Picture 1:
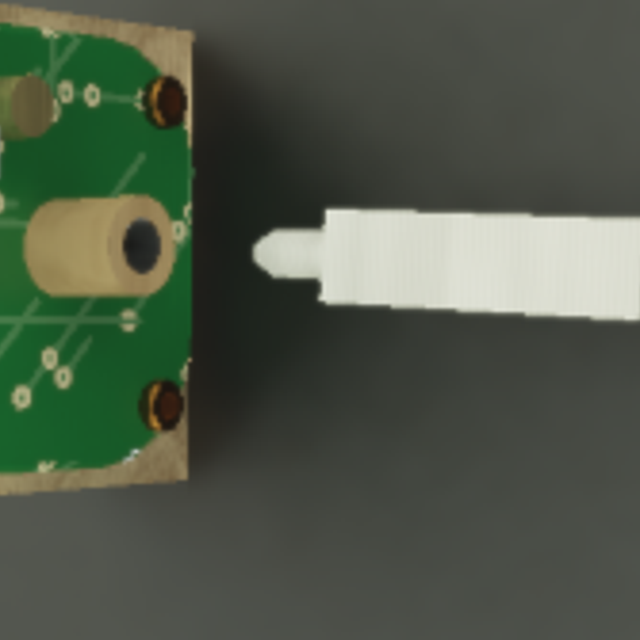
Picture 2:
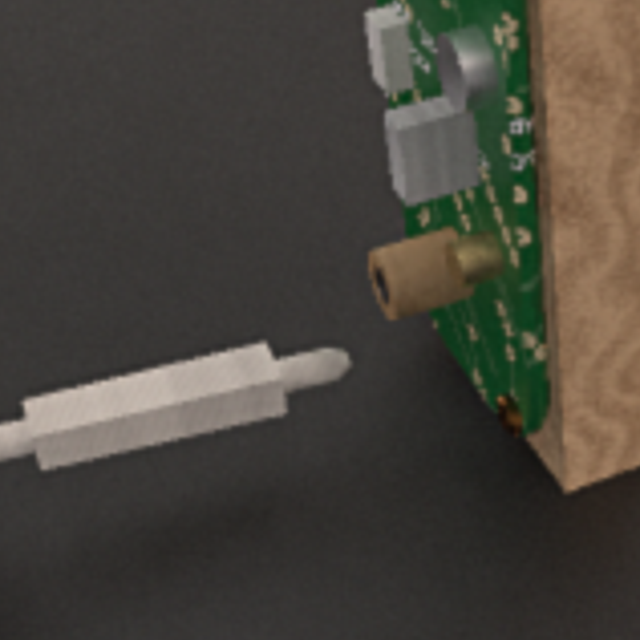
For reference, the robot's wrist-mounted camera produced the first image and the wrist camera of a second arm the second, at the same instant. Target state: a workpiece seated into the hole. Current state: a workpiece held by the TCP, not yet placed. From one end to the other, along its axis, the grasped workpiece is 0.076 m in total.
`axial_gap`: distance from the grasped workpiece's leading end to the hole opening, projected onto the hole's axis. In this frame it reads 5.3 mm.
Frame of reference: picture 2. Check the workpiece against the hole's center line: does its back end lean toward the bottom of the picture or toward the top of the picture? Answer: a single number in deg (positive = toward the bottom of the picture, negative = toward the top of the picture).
-4.4
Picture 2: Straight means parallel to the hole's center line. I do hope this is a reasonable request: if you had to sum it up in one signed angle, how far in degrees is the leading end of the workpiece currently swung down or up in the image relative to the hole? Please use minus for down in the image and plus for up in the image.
-4.4°
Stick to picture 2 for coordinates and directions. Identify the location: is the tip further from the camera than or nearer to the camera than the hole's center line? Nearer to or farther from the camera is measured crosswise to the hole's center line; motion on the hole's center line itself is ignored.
Further
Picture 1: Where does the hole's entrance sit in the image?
[142, 246]
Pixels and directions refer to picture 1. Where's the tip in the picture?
[262, 252]
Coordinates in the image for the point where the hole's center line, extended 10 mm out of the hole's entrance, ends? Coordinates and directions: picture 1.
[237, 243]
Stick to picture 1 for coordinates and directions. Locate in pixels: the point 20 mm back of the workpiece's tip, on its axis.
[463, 261]
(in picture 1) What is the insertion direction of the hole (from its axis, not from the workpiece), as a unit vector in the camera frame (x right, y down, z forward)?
[-0.64, -0.02, 0.77]
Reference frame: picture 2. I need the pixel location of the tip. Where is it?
[347, 360]
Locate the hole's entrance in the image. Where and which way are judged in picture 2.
[382, 286]
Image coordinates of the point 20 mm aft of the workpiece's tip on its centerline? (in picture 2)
[177, 400]
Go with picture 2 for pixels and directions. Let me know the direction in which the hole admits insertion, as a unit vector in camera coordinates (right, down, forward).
[0.90, -0.32, 0.30]
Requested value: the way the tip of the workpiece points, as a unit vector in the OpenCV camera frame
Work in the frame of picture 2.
[0.92, -0.25, 0.30]
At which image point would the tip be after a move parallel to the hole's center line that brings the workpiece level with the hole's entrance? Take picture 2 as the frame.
[389, 347]
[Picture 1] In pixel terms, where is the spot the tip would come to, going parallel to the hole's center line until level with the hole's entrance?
[213, 253]
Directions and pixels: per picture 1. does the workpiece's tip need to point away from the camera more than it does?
no
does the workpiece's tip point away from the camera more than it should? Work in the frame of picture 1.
yes
